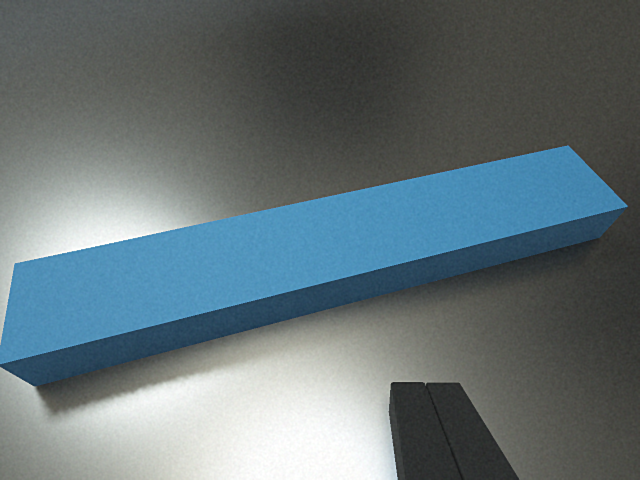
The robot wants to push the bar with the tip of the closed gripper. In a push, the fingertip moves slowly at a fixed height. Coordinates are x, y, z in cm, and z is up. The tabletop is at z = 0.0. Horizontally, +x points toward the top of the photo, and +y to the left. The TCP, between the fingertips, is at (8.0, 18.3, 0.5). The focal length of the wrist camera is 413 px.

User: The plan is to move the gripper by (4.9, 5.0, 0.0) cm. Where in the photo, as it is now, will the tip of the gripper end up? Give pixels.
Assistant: (244, 237)

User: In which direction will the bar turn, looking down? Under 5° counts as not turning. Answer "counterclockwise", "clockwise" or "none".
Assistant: clockwise

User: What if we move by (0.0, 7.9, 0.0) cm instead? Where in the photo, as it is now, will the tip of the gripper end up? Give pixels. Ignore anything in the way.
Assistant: (102, 397)

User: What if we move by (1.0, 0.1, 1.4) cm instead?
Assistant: (426, 338)

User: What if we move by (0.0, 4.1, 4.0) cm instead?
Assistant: (234, 329)
